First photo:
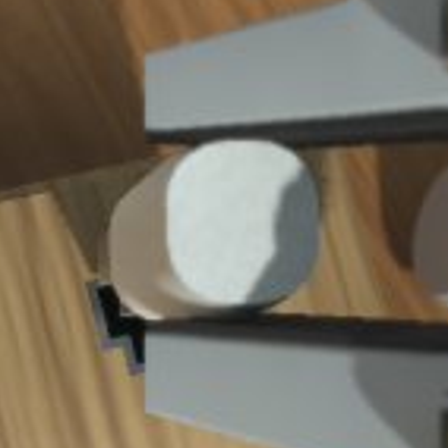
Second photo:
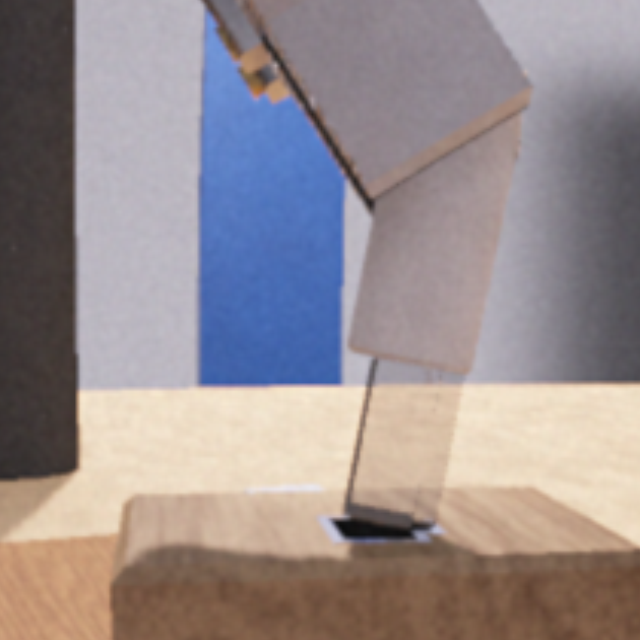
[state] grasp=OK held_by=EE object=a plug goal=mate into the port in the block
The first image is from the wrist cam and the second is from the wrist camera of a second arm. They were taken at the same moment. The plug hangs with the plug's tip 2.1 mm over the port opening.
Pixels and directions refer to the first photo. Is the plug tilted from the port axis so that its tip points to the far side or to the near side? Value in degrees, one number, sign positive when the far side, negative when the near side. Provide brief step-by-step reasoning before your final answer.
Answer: If it were straight, the plug would be seen about 20° from end-on
It's seen about 9° from end-on
Its rear end leans 20 - 9 = 11° to the near side, so its tip points to the far side
Answer: 11
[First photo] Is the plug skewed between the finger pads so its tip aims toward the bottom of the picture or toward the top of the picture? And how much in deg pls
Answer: 5° down
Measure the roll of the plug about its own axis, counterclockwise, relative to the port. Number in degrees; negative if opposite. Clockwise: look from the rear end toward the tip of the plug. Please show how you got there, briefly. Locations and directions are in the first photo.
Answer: Across its tip, its midline runs from (147, 208) to (151, 315)
Matched to the port, that would run from (135, 210) to (163, 314)
So it's rolled about 13° clockwise
Answer: -13
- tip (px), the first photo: (149, 261)
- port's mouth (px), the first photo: (154, 302)
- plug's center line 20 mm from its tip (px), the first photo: (183, 247)
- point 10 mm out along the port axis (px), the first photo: (187, 294)
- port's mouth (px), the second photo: (371, 528)
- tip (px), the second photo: (379, 515)
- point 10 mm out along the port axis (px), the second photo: (371, 429)
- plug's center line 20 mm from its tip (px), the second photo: (419, 311)
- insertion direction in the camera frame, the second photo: [-0.02, 0.98, 0.17]
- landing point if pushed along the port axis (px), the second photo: (379, 536)
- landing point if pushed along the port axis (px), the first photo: (142, 263)
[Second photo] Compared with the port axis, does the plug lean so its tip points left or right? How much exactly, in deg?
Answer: 10° left
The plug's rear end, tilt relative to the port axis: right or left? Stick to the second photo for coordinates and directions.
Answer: right
